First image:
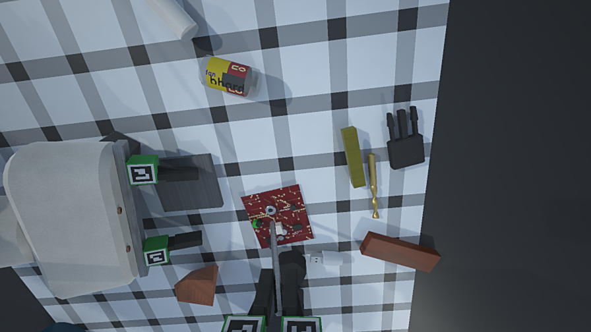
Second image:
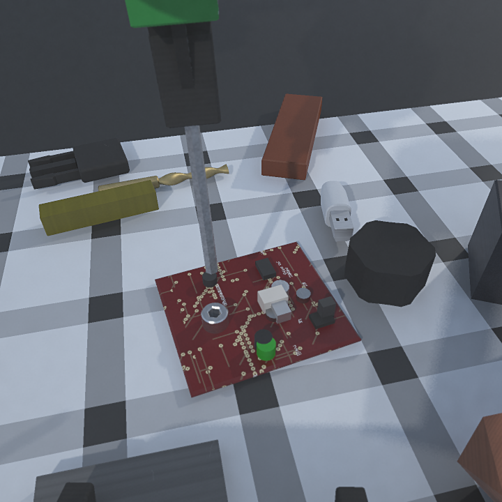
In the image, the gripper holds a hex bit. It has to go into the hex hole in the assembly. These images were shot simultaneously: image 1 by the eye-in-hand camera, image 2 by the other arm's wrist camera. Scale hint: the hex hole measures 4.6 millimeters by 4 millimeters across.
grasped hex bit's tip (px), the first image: [272, 222]
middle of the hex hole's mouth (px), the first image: [270, 210]
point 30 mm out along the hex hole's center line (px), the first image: [265, 233]
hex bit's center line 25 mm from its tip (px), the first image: [274, 243]
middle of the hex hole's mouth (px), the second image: [214, 312]
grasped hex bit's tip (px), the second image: [212, 271]
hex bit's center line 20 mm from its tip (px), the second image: [204, 218]
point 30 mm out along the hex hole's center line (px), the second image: [208, 249]
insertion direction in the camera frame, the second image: [0.01, 0.73, 0.69]
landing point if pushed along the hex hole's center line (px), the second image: [215, 303]
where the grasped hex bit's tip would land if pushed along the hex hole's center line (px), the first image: [274, 211]

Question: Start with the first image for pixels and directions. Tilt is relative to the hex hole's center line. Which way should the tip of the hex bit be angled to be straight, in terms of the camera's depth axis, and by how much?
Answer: Toward the camera, 4°

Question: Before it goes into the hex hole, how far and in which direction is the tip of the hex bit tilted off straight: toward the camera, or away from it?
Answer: 4° away from the camera

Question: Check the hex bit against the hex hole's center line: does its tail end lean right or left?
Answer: right

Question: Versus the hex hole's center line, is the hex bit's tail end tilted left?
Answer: no

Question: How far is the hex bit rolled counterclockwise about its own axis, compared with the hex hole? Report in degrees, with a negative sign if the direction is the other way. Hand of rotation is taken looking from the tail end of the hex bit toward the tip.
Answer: -24

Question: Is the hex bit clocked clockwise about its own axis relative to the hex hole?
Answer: yes

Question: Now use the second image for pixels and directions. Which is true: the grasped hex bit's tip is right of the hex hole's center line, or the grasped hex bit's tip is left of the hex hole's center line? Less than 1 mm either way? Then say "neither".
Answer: neither

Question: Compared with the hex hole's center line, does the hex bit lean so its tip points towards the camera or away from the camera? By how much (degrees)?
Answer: 9° towards

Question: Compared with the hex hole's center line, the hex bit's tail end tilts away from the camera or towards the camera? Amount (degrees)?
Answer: 9° away
